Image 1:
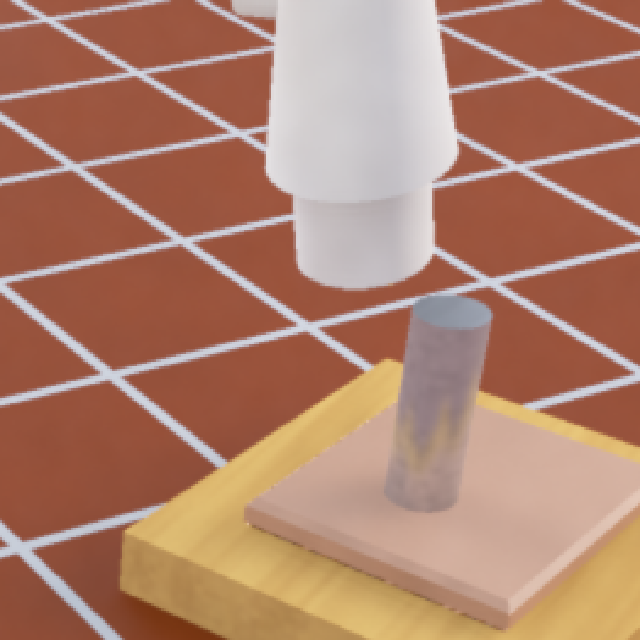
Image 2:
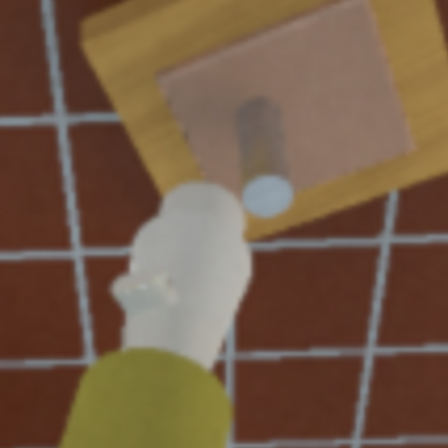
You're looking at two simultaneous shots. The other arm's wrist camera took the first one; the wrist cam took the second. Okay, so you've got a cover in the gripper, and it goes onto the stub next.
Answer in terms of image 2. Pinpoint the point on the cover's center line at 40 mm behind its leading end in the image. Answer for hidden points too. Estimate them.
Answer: (151, 419)

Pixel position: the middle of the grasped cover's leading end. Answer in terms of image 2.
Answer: (202, 217)

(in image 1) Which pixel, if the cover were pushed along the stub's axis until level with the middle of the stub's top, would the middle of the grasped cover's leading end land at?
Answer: (355, 323)

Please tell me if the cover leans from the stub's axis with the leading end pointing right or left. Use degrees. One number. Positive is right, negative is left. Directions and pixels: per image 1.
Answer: 9

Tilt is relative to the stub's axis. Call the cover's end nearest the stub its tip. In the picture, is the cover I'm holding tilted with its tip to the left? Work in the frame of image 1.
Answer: No

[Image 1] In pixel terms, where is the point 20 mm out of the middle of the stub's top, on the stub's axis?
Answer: (487, 106)

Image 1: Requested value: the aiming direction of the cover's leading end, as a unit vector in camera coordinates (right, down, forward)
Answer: [0.17, 0.75, 0.63]

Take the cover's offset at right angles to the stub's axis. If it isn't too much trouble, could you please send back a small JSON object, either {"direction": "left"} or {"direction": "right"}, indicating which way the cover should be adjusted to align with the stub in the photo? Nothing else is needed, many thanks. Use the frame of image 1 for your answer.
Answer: {"direction": "right"}

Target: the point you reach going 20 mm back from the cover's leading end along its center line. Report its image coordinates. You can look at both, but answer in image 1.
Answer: (356, 49)

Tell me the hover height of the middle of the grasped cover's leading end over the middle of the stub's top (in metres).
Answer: 0.0067 m

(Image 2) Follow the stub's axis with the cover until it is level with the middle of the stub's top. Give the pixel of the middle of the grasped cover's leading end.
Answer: (201, 187)

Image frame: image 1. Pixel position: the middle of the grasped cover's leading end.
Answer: (364, 256)

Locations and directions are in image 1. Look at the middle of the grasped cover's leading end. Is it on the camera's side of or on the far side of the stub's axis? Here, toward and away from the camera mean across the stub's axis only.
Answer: Camera's side

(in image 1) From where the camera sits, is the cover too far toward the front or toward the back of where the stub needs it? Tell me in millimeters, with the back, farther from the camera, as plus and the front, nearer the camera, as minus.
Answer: -4.9 mm

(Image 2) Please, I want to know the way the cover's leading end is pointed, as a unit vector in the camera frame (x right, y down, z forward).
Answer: [0.19, -0.76, 0.62]

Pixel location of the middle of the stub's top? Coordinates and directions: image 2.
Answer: (267, 196)

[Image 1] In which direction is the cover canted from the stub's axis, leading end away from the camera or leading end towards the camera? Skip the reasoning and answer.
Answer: Away

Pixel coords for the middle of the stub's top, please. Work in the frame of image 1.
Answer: (452, 311)

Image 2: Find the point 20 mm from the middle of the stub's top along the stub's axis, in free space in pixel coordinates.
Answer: (277, 288)
